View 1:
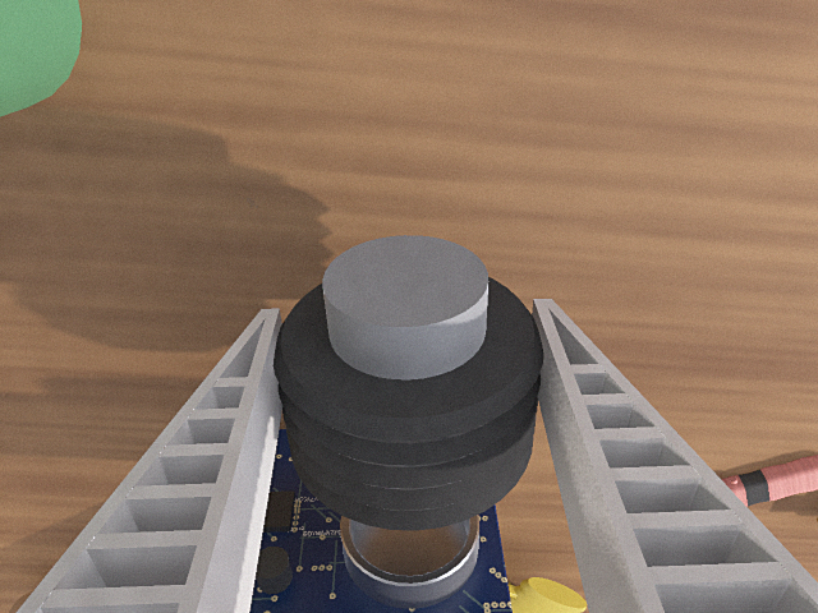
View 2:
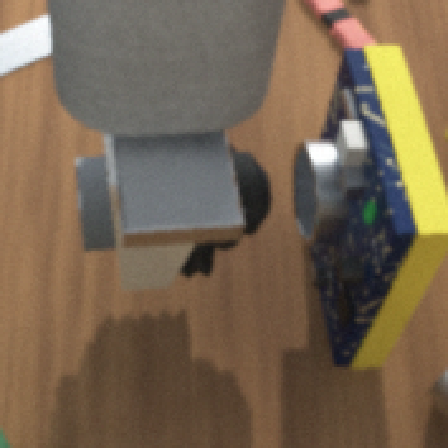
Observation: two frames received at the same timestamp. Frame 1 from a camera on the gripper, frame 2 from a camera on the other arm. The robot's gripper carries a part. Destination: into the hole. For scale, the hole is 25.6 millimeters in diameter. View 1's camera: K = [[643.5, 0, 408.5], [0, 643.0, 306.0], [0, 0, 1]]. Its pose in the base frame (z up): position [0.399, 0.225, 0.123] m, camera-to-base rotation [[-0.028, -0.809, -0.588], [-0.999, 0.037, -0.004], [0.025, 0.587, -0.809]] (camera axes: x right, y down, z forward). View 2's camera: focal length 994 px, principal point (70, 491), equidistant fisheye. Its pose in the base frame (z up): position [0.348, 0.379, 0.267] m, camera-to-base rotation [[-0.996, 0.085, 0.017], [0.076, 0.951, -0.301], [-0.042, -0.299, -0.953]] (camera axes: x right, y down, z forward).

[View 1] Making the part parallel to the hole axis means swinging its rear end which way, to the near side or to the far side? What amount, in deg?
0°

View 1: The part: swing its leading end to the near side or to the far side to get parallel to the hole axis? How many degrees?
0°

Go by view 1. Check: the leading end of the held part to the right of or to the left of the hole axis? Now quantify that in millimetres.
Right, 1.1 mm

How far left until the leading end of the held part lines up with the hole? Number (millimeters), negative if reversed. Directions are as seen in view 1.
1.1
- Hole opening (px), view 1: (409, 520)
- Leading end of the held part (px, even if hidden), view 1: (413, 488)
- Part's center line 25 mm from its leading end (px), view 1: (410, 401)
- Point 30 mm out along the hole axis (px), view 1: (405, 422)
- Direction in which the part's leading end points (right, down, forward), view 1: [0.03, 0.81, 0.59]
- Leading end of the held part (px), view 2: (267, 192)
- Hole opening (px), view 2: (304, 193)
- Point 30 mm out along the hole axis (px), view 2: (198, 199)
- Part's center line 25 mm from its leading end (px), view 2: (178, 197)
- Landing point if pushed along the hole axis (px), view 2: (303, 190)
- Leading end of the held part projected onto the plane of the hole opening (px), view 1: (414, 519)
